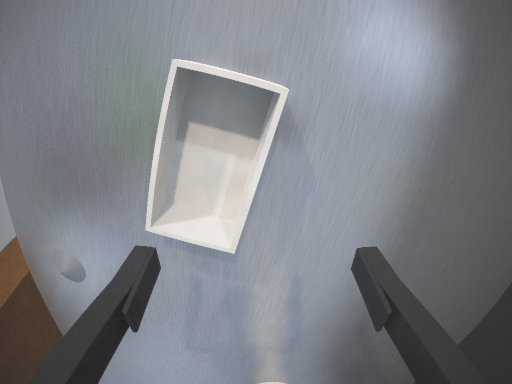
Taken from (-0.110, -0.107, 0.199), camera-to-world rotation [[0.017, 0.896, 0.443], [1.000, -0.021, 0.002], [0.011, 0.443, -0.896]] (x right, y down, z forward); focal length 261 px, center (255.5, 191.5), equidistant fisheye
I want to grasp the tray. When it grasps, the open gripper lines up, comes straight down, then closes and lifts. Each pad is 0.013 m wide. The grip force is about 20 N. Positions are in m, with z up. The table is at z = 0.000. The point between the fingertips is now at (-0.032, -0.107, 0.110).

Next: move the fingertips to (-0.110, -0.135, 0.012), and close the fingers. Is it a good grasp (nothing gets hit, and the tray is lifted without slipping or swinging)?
No
